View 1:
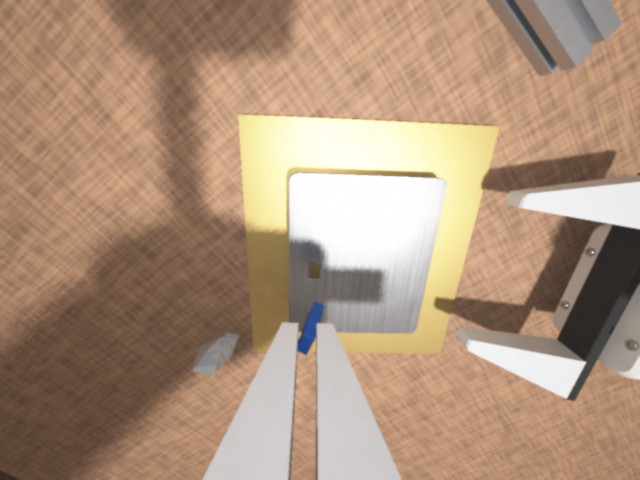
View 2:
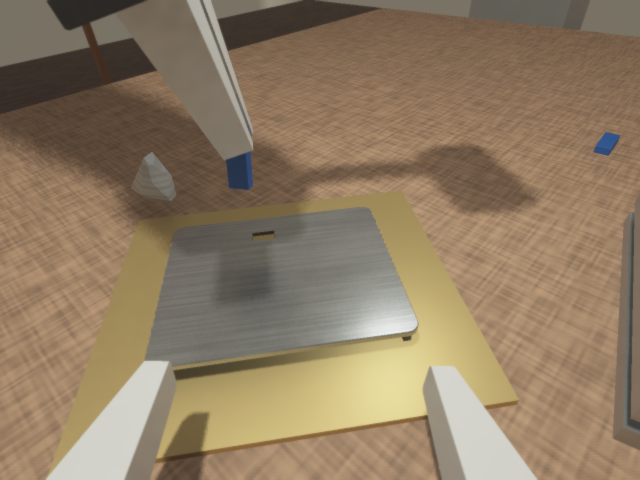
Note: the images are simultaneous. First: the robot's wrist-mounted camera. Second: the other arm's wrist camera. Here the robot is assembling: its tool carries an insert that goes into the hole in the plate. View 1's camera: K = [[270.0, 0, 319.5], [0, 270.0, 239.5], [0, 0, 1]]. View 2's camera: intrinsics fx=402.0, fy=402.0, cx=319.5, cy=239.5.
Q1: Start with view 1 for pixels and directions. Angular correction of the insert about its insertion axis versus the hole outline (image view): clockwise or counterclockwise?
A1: counterclockwise

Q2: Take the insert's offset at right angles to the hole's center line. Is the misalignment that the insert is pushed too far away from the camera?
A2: Yes

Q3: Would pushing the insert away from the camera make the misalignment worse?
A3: Yes

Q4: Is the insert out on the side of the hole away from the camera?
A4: Yes

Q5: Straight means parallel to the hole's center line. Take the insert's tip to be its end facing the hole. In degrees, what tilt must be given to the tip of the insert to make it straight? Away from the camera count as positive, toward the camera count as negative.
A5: -5°

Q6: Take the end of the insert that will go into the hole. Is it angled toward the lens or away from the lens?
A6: Away from the lens

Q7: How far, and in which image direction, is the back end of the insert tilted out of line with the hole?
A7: 10° to the left

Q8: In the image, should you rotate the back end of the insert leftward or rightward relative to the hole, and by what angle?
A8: Rightward, 10°

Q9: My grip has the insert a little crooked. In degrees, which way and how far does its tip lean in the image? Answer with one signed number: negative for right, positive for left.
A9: -10°

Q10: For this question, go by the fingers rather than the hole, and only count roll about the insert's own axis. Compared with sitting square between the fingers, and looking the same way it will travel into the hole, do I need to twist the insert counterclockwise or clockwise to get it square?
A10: counterclockwise

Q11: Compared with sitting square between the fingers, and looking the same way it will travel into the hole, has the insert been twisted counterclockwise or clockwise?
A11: clockwise
